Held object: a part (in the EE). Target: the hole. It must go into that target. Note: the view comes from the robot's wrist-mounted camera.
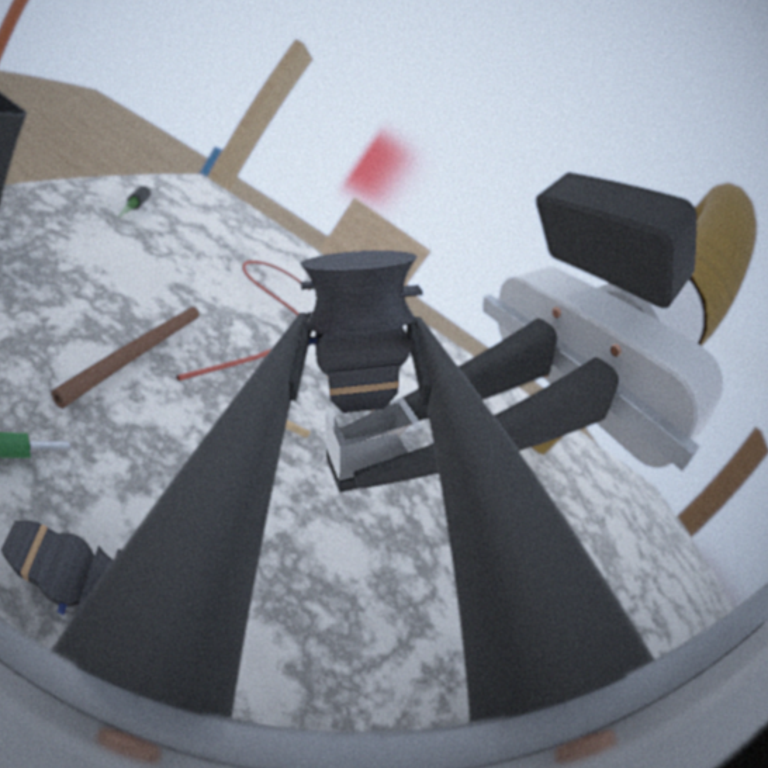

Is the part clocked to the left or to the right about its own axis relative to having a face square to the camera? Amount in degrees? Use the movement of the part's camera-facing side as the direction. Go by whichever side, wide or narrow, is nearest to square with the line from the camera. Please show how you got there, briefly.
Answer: Across its tip, its midline runs from (341, 406) to (383, 402)
Square to the camera, that would run from (341, 404) to (383, 404)
So it's rolled about 8° to the right
Final answer: right, 8°
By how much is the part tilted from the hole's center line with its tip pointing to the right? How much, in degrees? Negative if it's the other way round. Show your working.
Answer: Tip at (362, 404)
30 mm back along its center line: (360, 320)
If it were straight, that would be at (367, 319)
The difference has a component of 6.3 px to the left
At about 3.72 px/mm, that's 6.3 / 3.72 = 1.7 mm
Its back end leans asin(1.7 / 30) = 3° that way, so its tip points to the right
Final answer: +3
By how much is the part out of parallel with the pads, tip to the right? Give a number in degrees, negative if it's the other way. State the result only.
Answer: +3
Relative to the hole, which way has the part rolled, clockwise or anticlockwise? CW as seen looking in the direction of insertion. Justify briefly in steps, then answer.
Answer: Across its tip, its midline runs from (341, 406) to (383, 402)
Matched to the hole, that would run from (342, 409) to (382, 399)
So it's rolled about 11° clockwise
Final answer: clockwise
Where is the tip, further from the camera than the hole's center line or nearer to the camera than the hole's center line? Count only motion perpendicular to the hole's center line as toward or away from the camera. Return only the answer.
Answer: further
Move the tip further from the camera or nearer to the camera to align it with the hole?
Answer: nearer
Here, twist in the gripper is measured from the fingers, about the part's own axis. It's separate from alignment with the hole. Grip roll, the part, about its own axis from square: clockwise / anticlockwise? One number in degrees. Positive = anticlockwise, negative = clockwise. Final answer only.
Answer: +8
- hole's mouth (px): (373, 420)
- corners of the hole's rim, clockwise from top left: (334, 415), (398, 402), (413, 424), (345, 440)
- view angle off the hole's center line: 48°
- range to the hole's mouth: 11.6 cm
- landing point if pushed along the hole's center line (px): (362, 409)
